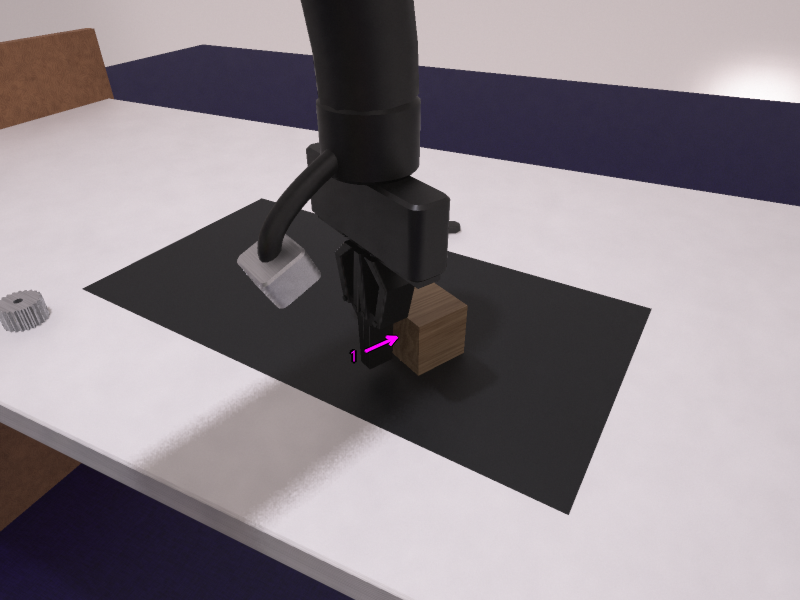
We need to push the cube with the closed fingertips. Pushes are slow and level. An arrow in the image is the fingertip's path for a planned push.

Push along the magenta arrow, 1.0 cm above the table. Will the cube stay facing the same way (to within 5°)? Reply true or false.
false
